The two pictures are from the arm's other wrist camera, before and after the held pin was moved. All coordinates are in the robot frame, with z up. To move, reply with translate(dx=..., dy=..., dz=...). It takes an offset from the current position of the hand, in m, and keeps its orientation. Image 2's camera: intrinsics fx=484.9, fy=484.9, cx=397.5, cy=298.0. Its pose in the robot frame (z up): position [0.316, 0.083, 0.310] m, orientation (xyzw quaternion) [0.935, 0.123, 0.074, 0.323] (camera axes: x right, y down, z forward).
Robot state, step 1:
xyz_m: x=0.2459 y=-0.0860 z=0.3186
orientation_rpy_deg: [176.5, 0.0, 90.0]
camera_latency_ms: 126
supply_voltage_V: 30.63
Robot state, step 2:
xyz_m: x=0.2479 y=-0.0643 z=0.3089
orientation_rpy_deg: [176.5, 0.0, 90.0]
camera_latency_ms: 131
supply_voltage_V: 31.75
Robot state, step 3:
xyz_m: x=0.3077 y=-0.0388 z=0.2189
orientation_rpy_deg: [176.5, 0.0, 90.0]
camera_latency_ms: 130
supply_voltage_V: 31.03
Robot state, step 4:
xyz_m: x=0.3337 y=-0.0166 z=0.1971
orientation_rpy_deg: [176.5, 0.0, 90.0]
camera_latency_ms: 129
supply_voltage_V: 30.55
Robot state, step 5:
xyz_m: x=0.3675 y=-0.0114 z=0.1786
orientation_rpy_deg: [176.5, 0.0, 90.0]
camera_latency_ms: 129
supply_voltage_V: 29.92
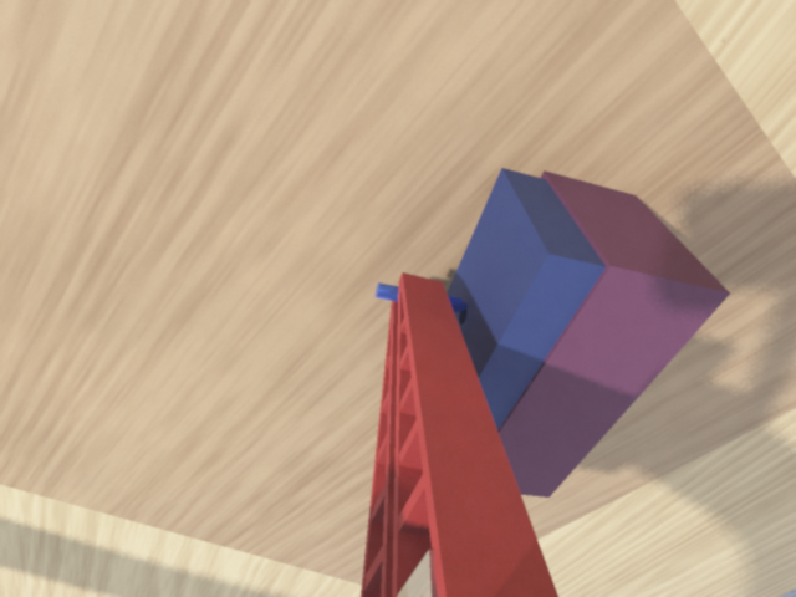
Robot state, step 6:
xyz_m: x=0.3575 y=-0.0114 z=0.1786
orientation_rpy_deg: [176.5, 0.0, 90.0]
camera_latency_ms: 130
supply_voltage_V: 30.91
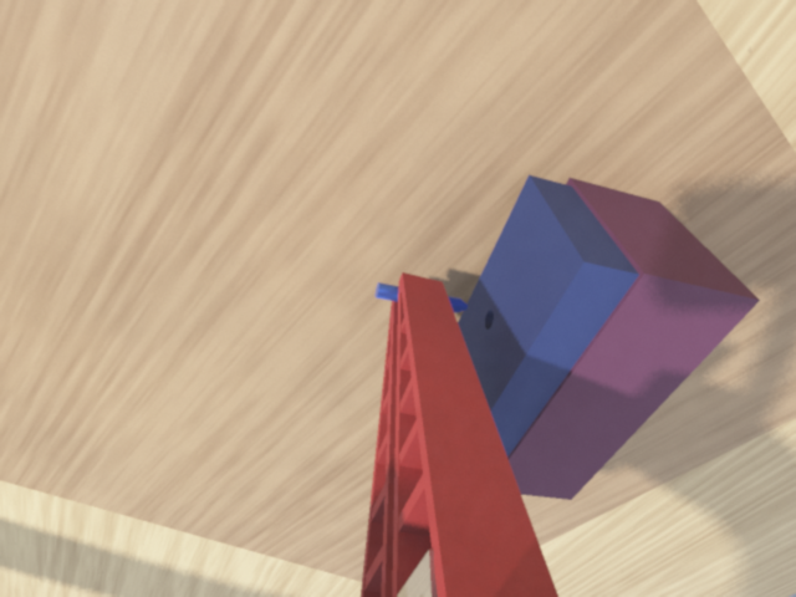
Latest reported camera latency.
130 ms
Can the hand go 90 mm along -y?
translate(dx=0.0000, dy=-0.0900, dz=0.0000)
